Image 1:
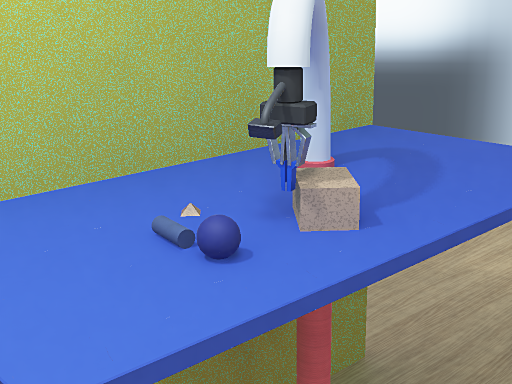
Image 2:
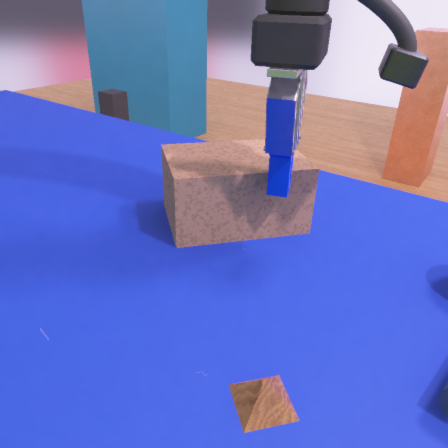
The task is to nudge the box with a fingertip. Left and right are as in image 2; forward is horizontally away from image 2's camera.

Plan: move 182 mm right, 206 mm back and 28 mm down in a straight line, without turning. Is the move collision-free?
Yes
